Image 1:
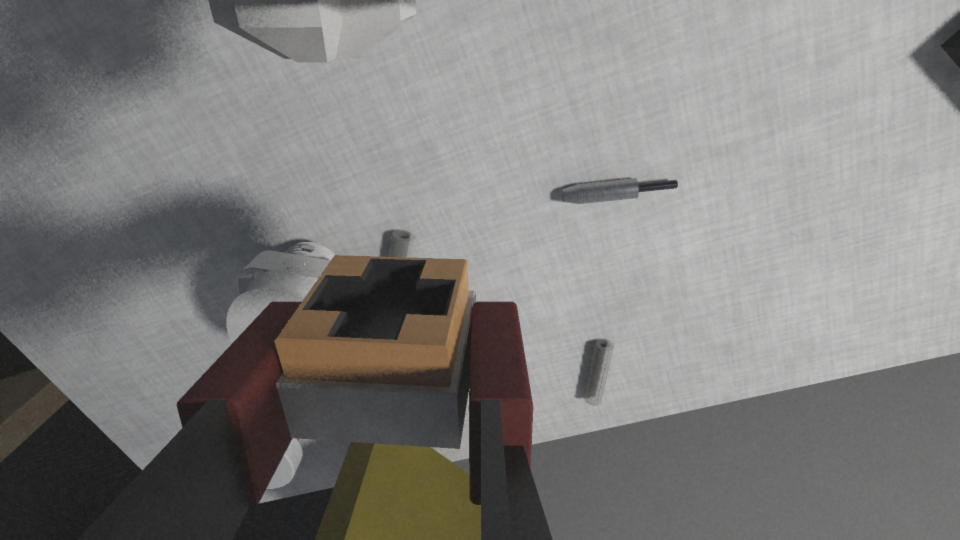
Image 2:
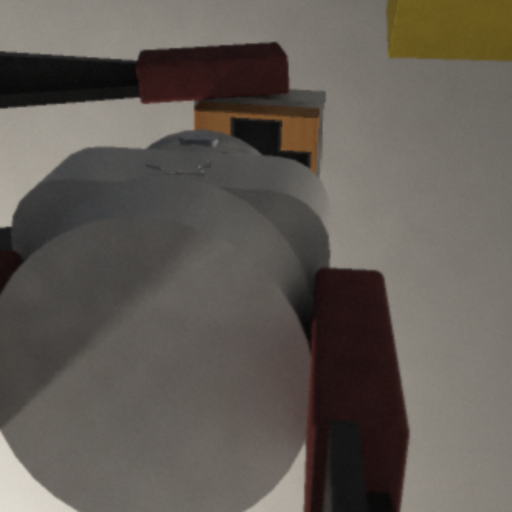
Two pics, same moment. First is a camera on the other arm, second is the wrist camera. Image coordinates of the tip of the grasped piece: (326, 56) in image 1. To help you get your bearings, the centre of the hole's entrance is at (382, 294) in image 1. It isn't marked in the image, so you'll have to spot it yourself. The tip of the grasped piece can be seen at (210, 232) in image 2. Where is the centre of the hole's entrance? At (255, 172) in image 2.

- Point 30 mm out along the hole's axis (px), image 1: (361, 145)
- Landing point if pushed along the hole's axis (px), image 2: (234, 165)
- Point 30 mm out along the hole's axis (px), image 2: (243, 215)
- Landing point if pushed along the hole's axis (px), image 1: (366, 308)
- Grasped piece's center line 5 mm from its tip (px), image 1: (319, 17)
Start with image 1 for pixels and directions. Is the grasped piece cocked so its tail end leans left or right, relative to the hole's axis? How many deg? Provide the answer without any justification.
0 degrees
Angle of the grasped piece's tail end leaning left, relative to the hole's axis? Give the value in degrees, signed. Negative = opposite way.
0
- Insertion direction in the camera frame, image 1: [0.02, 0.86, 0.51]
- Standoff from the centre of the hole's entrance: 44.5 mm
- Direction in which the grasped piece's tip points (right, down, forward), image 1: [0.02, 0.86, 0.52]
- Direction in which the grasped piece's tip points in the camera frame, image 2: [0.00, -0.38, 0.93]
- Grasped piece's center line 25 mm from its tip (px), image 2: (189, 287)
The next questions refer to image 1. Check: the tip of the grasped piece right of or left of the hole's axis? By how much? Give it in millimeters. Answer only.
3.3 mm left
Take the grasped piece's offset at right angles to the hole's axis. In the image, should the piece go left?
No
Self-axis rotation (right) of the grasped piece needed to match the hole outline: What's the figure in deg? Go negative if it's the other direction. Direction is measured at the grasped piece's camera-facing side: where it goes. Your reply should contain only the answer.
0
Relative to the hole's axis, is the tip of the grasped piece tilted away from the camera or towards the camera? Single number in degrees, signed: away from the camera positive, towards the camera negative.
0
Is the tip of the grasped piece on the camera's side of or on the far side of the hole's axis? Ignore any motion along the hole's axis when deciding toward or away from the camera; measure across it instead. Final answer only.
Camera's side
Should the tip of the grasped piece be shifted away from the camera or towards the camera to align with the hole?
Away
